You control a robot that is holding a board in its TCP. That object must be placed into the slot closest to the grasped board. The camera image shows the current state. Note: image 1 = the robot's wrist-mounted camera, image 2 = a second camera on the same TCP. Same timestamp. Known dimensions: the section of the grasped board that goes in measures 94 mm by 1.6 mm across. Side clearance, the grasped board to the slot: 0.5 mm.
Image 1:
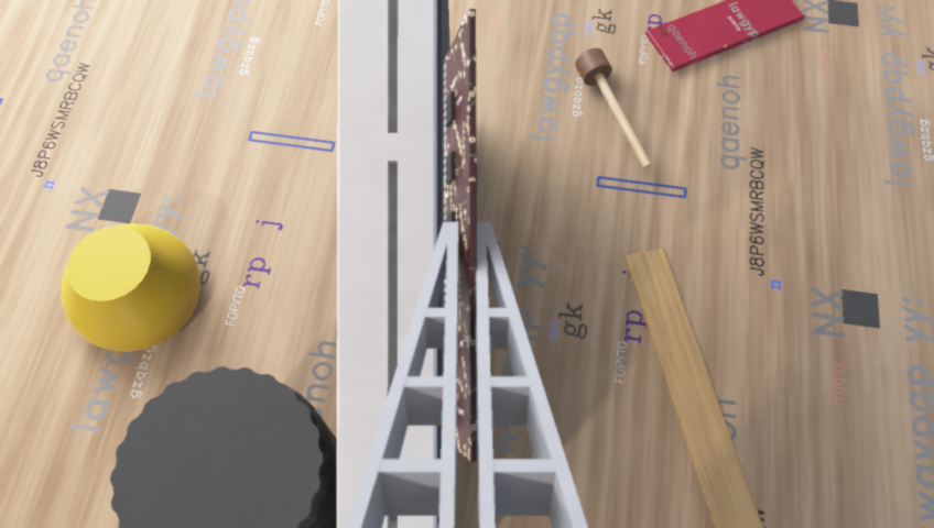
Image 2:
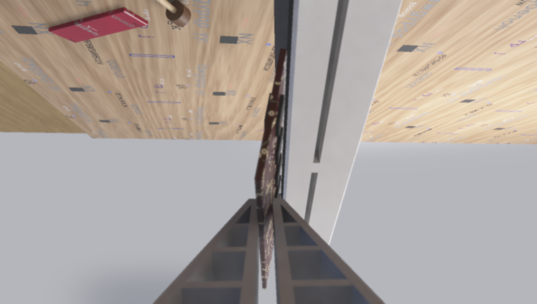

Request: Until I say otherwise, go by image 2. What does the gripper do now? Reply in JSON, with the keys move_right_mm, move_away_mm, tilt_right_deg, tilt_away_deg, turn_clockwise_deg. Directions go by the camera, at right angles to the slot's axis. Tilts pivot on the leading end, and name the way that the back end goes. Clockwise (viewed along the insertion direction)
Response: {"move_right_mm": 16.9, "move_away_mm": -23.2, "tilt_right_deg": 10, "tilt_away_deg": -2, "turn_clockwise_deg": 0}
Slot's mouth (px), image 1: [392, 343]
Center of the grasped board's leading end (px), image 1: [447, 246]
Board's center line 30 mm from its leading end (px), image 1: [468, 233]
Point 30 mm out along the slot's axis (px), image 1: [379, 354]
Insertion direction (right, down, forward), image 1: [0.00, 0.02, 1.00]
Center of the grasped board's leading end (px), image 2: [280, 147]
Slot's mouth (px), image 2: [330, 78]
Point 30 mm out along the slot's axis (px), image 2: [341, 167]
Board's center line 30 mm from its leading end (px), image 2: [265, 234]
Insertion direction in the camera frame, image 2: [-0.02, -0.84, 0.54]
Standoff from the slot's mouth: 7.5 mm
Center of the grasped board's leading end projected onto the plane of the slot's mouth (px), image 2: [279, 129]
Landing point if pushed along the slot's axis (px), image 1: [447, 247]
